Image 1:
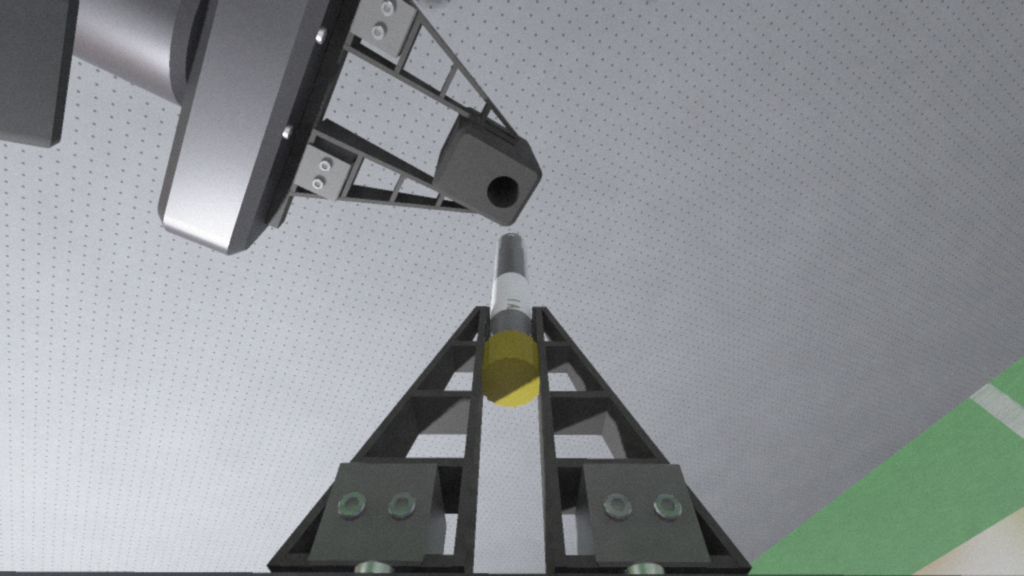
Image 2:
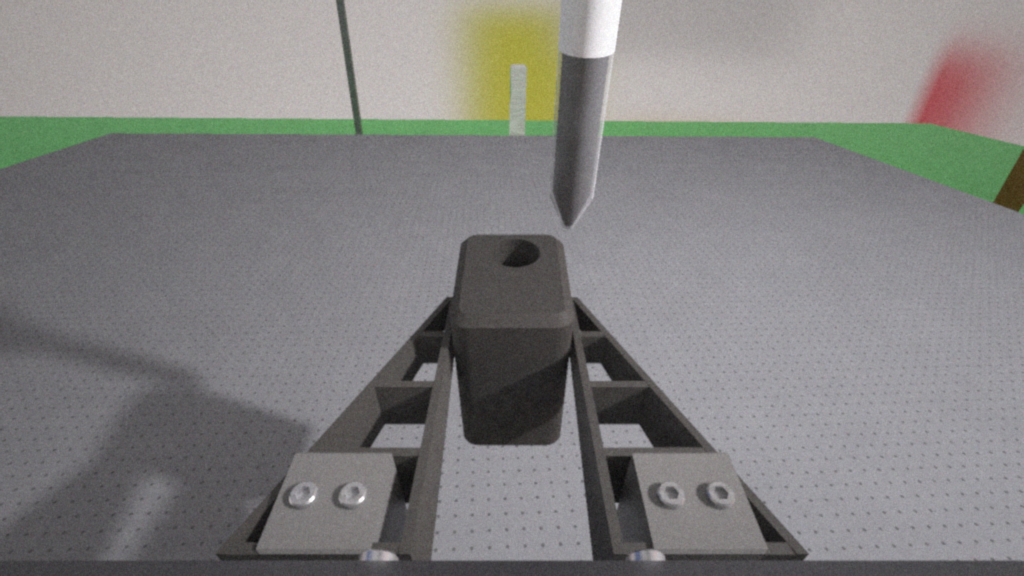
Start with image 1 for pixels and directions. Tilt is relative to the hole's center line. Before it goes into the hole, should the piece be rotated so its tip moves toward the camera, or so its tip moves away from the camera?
It should be rotated so its tip moves toward the camera.
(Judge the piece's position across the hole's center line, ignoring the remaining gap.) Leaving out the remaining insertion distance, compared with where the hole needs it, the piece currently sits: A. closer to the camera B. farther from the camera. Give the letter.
B
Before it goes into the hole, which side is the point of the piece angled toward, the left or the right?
It's angled toward the right.
